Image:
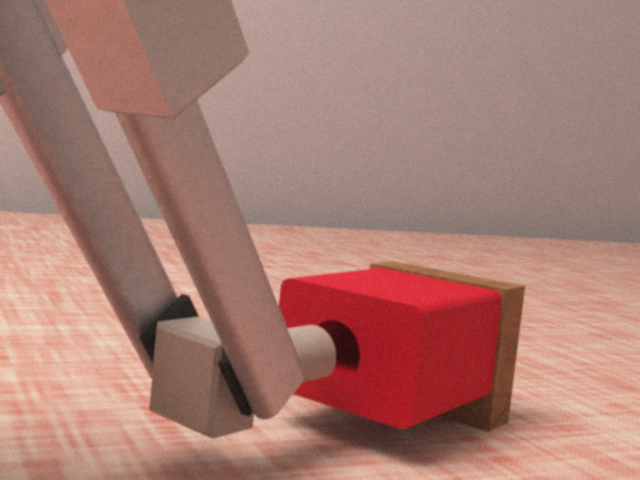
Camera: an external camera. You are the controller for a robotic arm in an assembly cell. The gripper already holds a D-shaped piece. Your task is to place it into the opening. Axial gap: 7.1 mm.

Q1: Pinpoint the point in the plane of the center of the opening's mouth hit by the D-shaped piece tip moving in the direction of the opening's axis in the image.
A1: [331, 349]
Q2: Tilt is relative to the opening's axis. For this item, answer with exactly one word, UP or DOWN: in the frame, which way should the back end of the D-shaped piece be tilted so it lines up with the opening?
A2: DOWN
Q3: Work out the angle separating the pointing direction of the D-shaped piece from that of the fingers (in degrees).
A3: 53.3
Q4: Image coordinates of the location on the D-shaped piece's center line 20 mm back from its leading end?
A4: [255, 365]
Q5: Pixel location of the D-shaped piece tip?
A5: [314, 353]
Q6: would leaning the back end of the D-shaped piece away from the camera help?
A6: no
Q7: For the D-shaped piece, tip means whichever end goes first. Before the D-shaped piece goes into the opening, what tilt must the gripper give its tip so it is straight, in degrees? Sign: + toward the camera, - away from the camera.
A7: -2.5°
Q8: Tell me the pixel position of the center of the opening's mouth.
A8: [333, 351]
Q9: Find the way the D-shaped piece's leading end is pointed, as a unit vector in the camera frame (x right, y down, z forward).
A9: [0.63, -0.01, 0.78]
